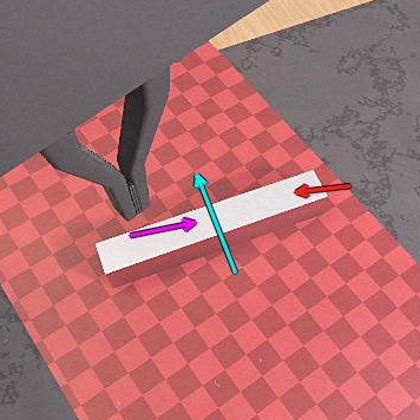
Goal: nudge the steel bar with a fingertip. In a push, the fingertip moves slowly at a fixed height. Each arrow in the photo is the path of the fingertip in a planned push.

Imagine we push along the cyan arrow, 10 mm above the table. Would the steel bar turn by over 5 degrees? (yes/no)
yes
